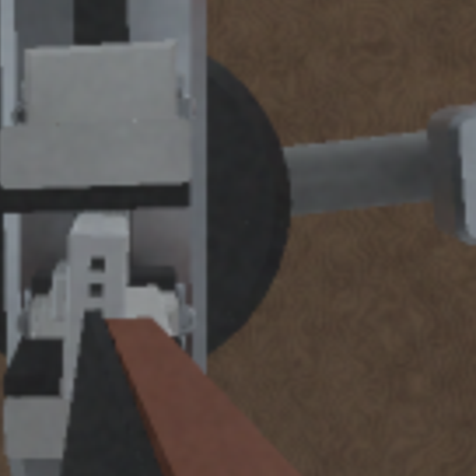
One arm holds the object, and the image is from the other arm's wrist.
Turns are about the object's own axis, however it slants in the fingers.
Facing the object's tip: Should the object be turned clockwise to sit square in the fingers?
No

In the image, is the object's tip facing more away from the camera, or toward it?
Toward

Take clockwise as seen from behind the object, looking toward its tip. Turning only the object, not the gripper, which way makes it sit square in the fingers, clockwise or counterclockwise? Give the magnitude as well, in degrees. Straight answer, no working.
4° clockwise

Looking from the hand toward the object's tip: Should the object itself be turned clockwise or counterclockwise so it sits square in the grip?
Clockwise
